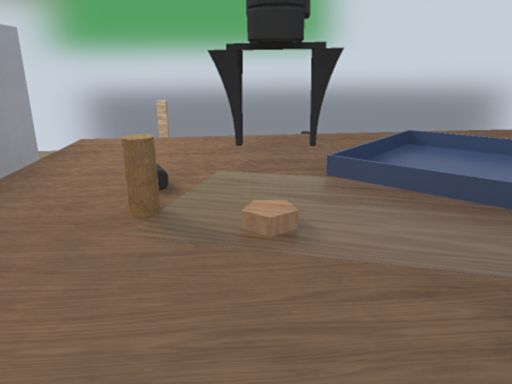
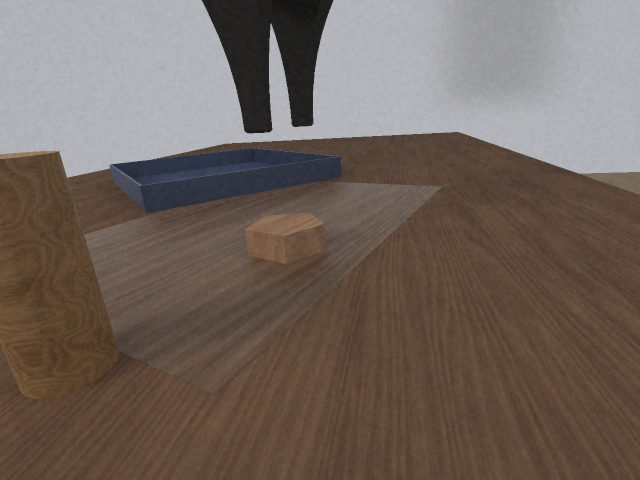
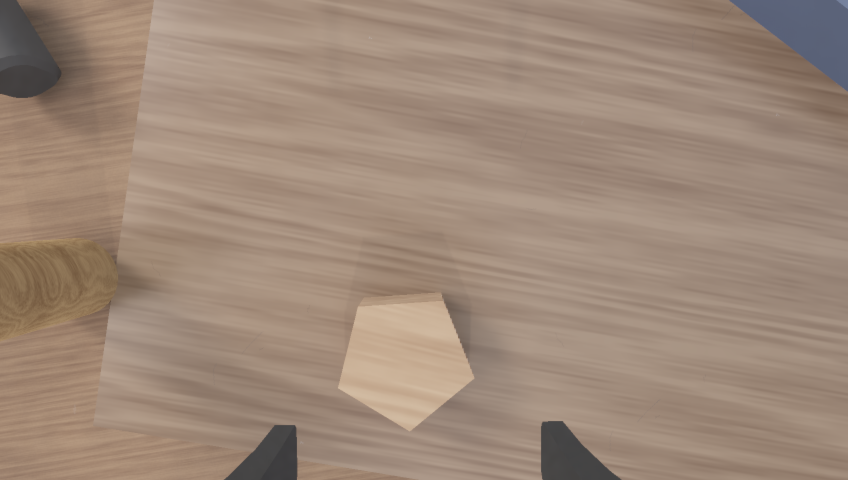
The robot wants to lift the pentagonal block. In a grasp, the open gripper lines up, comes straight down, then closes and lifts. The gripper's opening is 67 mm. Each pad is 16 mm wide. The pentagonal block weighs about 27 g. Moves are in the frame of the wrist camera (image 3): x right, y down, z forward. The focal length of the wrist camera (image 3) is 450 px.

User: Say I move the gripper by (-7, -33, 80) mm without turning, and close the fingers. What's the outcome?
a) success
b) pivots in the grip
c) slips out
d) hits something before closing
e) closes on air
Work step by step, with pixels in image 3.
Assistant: Open fingertips: (331, 294) and (479, 293)
Their height above the table: 5 mm
Way in: clear.
The fingers overlap it by 15 mm from their tips.
Width at the pads: 39 mm
Once gripped, the pads press on it about 20° from head-on.
Weight: about 27 g
Center of mass: (405, 353), 23 mm horizontally from the middle of where it's gripped
The pads can hold that.
Answer: a

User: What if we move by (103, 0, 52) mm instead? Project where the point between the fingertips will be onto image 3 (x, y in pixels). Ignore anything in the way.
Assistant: (683, 387)

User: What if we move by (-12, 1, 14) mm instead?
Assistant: (380, 430)
